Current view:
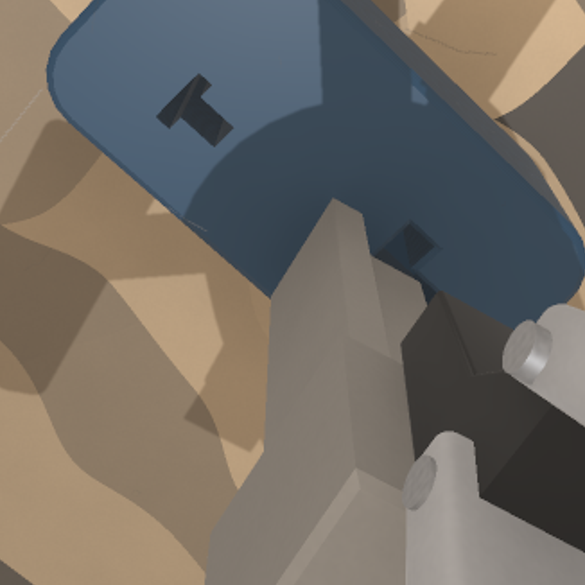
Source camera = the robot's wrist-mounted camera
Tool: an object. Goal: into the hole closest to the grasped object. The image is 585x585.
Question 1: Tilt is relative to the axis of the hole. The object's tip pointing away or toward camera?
away
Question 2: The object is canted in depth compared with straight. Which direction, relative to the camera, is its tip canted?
Away from the camera
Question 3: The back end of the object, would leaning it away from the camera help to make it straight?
Yes
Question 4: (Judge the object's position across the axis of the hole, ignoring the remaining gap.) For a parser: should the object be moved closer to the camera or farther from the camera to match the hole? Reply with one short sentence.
It should be moved farther from the camera.
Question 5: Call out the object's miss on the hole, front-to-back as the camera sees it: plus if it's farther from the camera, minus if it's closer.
-7.9 mm
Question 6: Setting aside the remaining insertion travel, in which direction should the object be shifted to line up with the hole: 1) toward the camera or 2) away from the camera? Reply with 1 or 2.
2
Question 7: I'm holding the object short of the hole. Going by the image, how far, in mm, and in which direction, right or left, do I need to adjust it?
9.3 mm, right
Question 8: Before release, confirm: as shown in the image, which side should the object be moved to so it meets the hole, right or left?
Right
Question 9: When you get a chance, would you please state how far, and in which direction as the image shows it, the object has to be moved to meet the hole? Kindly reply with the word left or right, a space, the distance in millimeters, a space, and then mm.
right 9.3 mm
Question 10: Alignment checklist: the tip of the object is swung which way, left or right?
left
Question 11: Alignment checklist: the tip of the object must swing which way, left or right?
right
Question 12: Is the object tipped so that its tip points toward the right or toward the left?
Its tip points toward the left.
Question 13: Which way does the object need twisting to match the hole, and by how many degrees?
Clockwise, 14°
